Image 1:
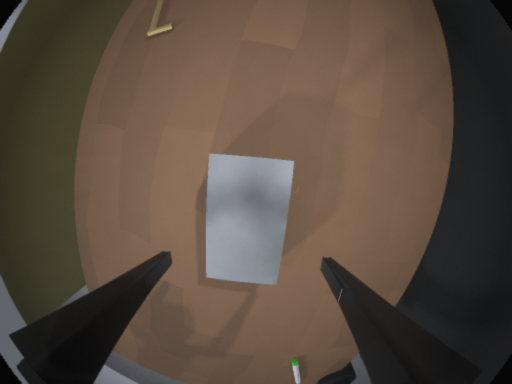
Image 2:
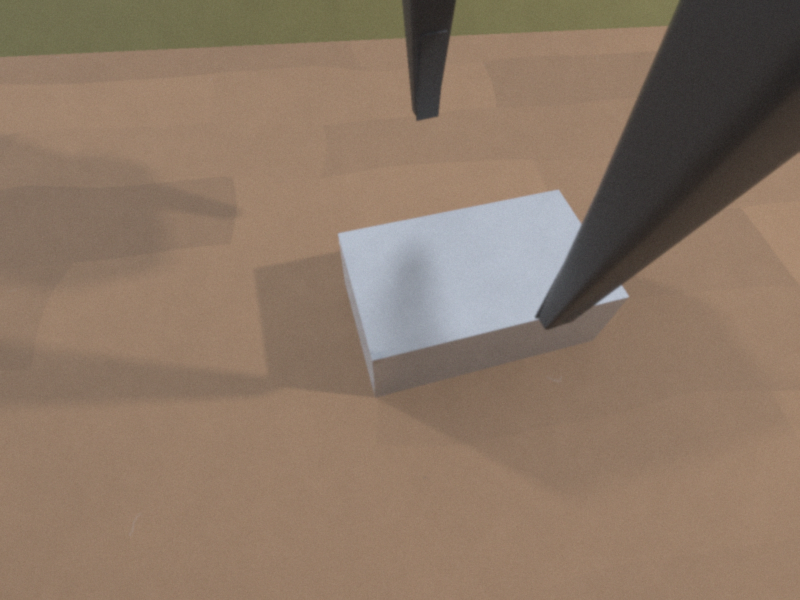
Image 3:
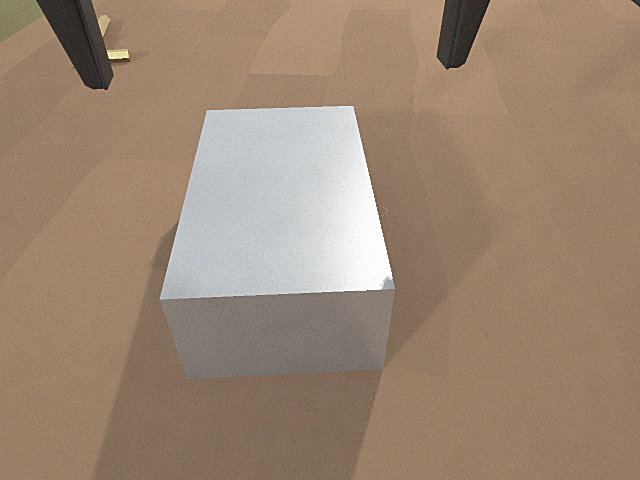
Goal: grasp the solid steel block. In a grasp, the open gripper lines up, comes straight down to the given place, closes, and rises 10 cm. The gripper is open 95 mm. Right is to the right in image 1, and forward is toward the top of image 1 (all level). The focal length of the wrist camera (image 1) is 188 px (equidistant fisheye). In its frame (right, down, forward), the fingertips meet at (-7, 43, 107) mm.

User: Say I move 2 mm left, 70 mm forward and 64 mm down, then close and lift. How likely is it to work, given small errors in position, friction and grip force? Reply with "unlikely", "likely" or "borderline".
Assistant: unlikely

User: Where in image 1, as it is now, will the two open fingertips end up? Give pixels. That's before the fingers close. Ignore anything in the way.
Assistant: (194, 150) and (301, 151)

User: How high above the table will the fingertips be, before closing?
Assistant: 19 mm

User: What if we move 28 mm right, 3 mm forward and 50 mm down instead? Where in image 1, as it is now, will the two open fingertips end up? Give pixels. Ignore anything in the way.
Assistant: (226, 228) and (334, 229)

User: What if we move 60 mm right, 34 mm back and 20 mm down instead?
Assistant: (264, 286) and (372, 277)

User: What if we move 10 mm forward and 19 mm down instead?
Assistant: (180, 232) and (314, 236)

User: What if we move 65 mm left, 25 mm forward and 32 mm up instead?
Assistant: (65, 228) and (194, 252)

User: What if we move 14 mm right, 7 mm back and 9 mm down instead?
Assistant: (197, 262) and (335, 263)

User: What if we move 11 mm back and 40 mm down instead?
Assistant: (192, 246) and (305, 250)

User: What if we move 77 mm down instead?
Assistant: (203, 221) and (298, 223)

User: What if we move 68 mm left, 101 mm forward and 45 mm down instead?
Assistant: (124, 122) and (221, 111)
